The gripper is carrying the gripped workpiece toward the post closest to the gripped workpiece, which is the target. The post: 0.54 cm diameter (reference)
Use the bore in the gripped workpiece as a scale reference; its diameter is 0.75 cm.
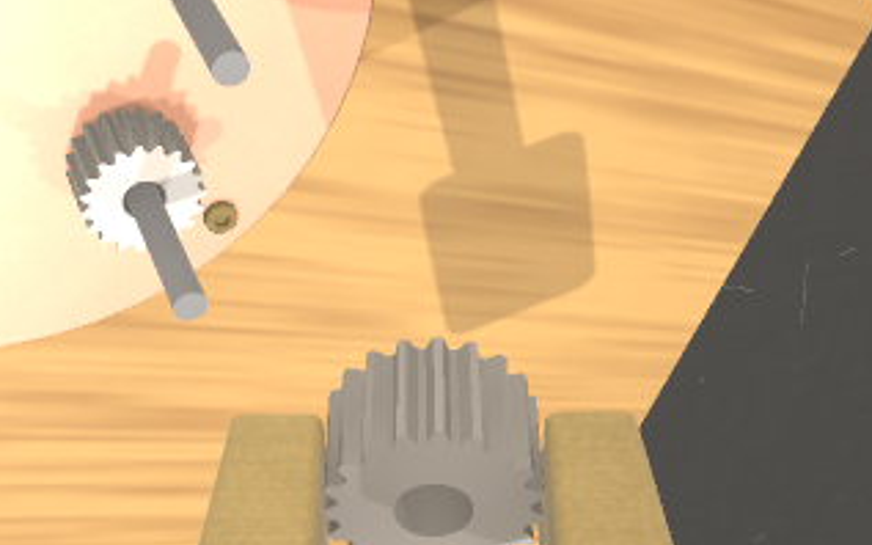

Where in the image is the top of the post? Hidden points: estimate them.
(231, 69)
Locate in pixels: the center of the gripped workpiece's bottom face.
(432, 414)
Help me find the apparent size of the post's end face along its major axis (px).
40
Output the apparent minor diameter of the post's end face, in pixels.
34
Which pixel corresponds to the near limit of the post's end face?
(222, 54)
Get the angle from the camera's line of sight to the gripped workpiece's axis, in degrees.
45
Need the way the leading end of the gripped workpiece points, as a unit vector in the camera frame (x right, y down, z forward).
[-0.03, -0.68, 0.73]
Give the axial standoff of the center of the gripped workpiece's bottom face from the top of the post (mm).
72.1
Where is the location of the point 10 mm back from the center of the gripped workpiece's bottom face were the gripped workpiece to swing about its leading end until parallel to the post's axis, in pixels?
(471, 483)
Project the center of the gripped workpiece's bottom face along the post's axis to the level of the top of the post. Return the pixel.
(229, 63)
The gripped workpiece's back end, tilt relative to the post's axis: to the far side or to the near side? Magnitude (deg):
8 deg to the near side
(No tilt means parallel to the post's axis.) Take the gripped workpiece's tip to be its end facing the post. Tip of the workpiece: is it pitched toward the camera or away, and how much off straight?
Away, 8°
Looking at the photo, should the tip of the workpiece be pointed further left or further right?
It should be pointed further left.
